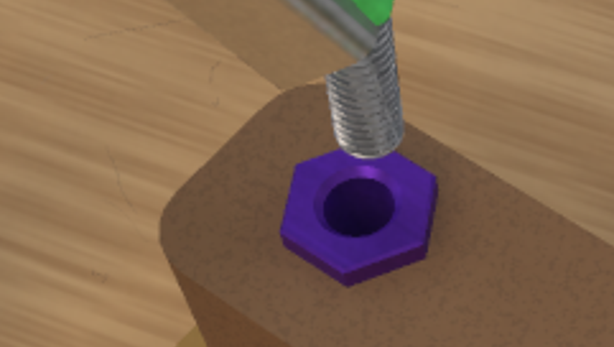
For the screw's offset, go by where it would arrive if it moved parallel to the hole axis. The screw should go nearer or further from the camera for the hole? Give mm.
Nearer, 2.6 mm.

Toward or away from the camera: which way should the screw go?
Toward the camera

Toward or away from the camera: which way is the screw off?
Away from the camera

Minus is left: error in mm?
3.1 mm

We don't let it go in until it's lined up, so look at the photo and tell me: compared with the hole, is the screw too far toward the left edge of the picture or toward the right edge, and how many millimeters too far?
Toward the right edge, 3.1 mm

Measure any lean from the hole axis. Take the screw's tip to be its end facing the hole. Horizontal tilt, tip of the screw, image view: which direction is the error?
Left

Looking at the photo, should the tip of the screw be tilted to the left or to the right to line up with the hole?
To the right.

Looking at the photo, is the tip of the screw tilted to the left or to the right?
To the left.
